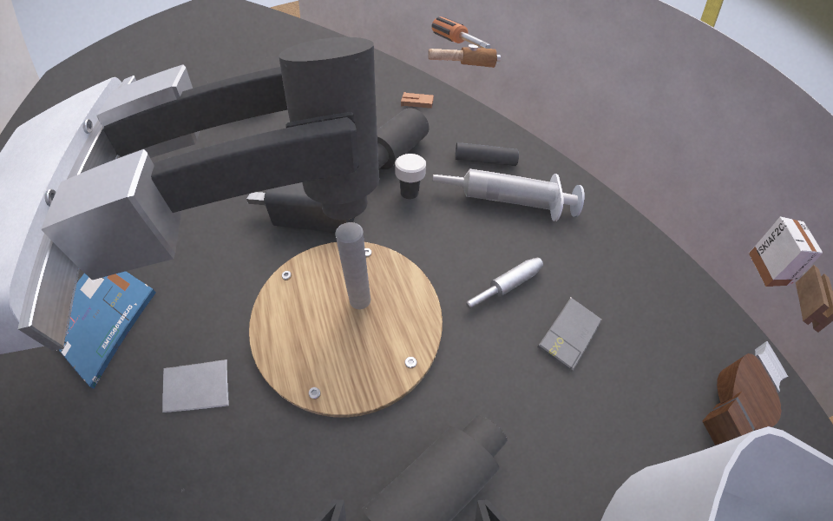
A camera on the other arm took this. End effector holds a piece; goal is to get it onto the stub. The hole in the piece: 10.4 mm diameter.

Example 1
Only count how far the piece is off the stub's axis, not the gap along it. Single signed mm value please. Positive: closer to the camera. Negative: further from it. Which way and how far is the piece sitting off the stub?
-3.7
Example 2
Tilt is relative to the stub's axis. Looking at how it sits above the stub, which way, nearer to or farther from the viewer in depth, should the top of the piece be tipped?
Toward the viewer
